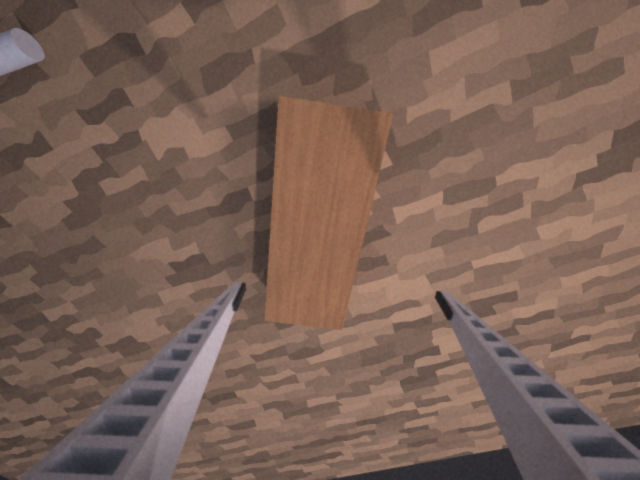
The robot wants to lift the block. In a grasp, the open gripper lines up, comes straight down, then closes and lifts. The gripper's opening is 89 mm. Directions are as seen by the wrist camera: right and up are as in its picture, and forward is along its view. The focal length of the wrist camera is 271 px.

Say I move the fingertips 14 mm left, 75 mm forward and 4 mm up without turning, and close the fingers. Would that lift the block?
Yes.

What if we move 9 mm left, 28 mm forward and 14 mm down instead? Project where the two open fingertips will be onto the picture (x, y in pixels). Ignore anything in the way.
(243, 301) and (398, 308)

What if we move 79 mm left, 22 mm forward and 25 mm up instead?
(114, 233) and (274, 240)

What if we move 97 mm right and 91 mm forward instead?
(397, 266) and (507, 271)

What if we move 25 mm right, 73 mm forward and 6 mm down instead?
(307, 277) and (427, 282)
